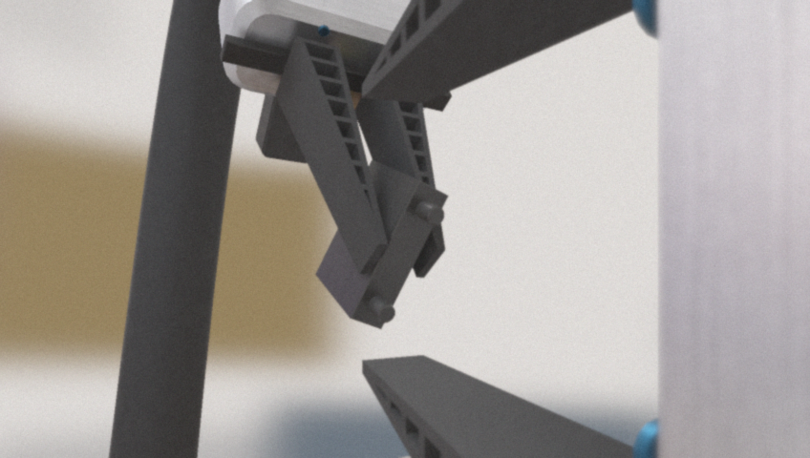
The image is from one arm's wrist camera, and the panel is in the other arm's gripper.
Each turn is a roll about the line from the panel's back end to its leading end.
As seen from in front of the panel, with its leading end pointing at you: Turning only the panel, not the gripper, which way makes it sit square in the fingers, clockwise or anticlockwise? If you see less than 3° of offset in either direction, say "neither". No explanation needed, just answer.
Anticlockwise

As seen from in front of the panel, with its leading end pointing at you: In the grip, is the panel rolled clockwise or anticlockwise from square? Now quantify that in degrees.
Clockwise, 16.2°

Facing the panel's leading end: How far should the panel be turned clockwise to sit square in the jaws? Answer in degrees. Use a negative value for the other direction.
-16.2
